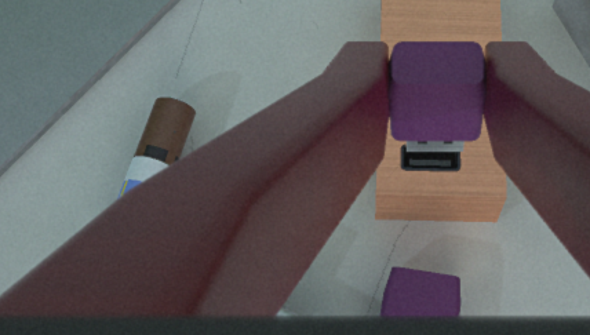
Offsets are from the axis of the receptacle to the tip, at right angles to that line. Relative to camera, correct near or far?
Far
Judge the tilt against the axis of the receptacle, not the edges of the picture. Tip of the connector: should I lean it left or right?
Left.
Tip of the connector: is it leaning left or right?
Right.
